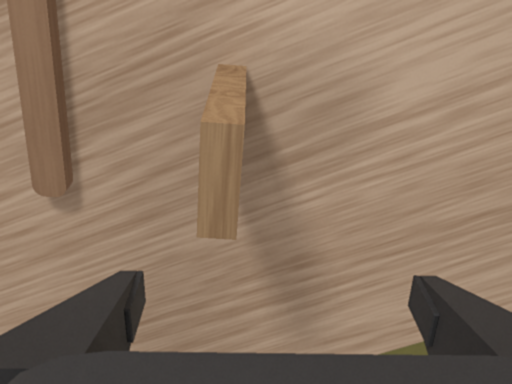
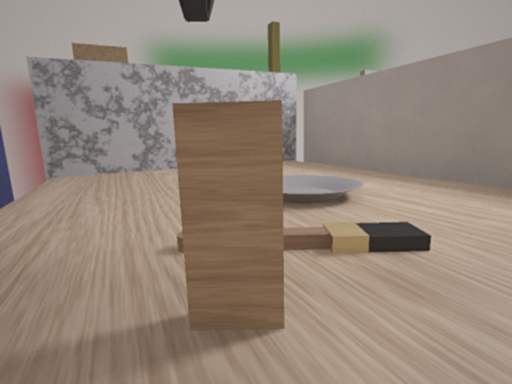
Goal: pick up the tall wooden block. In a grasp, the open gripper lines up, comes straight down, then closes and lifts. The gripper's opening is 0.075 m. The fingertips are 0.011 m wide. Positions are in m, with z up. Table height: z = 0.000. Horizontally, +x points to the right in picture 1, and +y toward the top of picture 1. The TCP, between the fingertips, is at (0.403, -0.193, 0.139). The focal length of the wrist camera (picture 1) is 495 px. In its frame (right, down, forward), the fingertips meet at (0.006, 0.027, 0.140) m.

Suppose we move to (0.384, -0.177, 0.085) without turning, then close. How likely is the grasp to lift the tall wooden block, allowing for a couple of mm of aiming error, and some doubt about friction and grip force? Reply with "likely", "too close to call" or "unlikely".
likely

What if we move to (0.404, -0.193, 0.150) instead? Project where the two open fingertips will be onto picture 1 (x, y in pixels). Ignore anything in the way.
(141, 310) and (425, 314)

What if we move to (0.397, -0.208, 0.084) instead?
(160, 234) and (348, 238)

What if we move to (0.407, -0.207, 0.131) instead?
(167, 305) and (409, 309)

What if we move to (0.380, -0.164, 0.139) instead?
(46, 192) and (338, 198)
